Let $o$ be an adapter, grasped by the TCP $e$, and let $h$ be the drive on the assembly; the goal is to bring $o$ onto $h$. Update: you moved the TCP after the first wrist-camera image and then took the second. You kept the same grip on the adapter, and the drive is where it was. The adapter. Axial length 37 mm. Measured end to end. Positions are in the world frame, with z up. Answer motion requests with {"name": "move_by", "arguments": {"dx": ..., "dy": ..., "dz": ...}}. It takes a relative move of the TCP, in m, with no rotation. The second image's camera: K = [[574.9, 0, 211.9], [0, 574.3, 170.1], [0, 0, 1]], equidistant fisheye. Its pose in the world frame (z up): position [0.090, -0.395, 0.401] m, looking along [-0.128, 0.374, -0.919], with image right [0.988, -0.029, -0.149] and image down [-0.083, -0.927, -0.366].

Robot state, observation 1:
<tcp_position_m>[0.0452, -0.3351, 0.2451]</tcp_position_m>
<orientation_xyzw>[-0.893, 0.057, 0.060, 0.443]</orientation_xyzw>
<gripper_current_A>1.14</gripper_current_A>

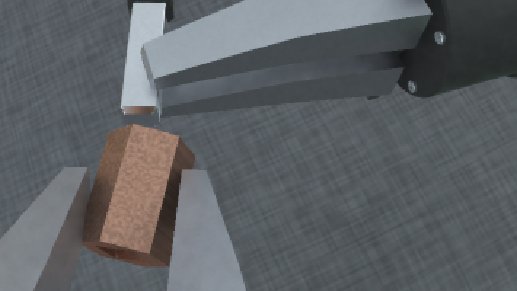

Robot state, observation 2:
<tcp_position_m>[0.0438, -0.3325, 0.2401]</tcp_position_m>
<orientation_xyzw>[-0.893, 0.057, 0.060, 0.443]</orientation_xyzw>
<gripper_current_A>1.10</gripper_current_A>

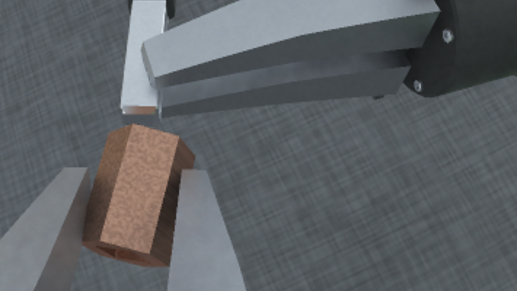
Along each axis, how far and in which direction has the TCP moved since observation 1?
[-0.0014, 0.0026, -0.0050]
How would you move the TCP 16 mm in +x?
{"name": "move_by", "arguments": {"dx": 0.0160, "dy": 0.0000, "dz": 0.0000}}
